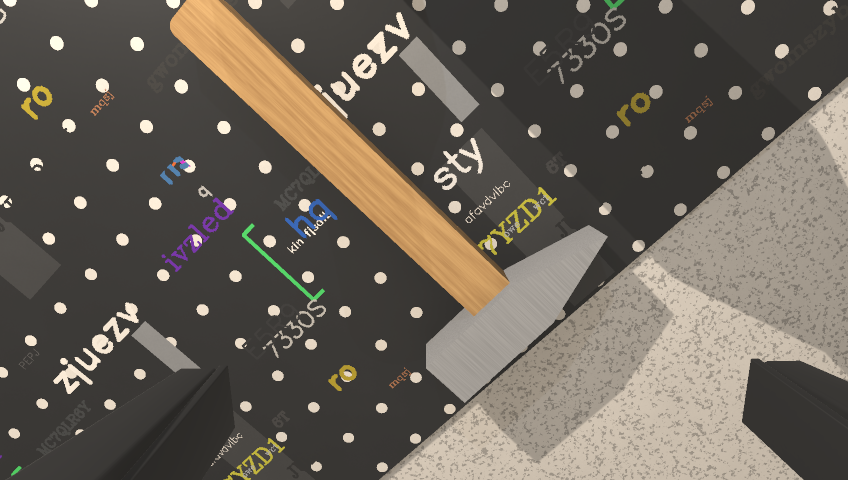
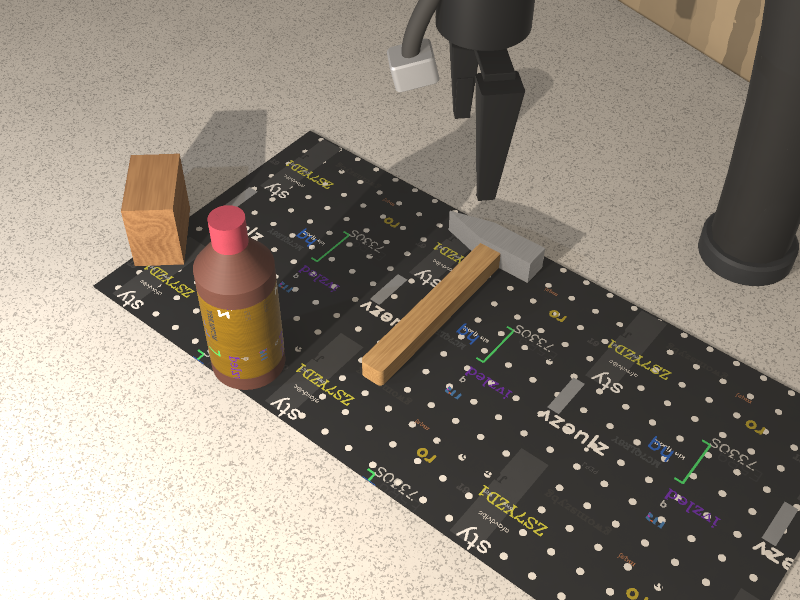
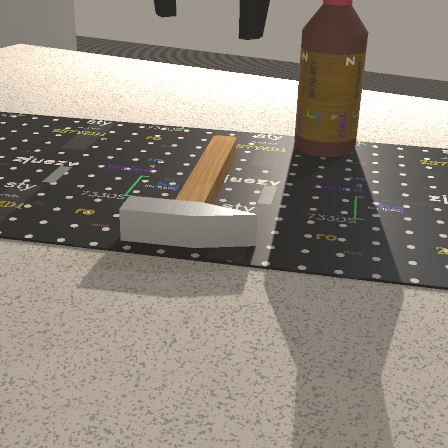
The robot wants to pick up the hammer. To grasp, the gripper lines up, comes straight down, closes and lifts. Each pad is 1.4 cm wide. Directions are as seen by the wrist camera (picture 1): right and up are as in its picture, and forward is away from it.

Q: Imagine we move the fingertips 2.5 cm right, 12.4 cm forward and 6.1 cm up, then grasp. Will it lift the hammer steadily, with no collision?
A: No

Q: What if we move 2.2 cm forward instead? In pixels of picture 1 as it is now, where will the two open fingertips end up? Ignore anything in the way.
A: (267, 367) and (685, 362)

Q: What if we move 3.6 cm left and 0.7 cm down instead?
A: (45, 432) and (556, 426)

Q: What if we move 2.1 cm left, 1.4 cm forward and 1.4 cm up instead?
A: (164, 312) and (610, 306)
